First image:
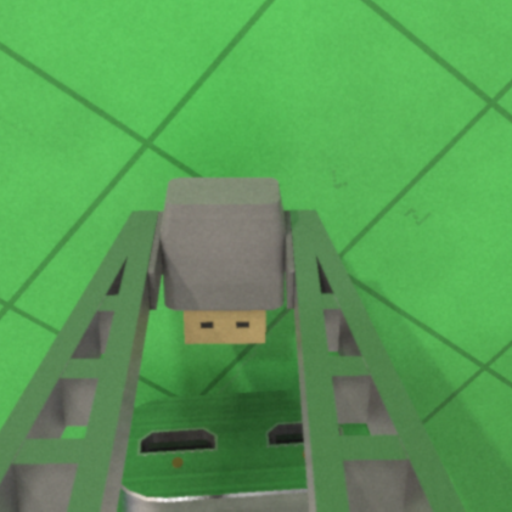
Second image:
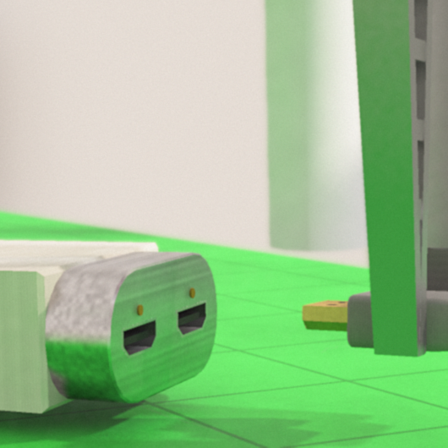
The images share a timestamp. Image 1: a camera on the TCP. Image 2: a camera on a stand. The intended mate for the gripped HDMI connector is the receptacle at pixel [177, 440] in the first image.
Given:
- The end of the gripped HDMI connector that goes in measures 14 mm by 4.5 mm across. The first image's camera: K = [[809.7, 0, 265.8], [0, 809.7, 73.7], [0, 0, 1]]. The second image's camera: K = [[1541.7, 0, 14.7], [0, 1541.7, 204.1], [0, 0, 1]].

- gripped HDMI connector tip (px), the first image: [225, 335]
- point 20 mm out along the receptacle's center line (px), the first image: [173, 360]
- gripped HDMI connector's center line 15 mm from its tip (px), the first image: [224, 265]
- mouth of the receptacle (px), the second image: [192, 319]
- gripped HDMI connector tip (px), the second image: [314, 315]
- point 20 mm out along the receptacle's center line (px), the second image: [290, 323]
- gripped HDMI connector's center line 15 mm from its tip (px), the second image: [396, 318]
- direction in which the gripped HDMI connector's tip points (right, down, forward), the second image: [-0.87, -0.01, 0.49]
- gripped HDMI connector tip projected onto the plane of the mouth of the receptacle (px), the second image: [172, 309]
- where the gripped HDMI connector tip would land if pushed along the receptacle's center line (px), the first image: [227, 451]

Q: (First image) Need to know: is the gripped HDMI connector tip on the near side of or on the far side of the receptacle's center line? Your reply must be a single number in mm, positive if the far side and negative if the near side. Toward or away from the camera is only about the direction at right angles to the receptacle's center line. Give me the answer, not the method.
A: -3.4

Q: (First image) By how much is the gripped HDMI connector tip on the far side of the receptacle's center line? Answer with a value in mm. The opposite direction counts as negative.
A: -3.4

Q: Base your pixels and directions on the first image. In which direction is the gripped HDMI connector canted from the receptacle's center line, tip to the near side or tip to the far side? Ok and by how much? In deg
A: 0 degrees

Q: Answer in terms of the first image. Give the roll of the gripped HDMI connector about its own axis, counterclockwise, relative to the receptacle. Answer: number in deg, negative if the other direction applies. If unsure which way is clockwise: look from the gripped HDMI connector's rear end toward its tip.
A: -4

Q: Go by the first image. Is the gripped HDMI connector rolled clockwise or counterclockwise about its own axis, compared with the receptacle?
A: clockwise
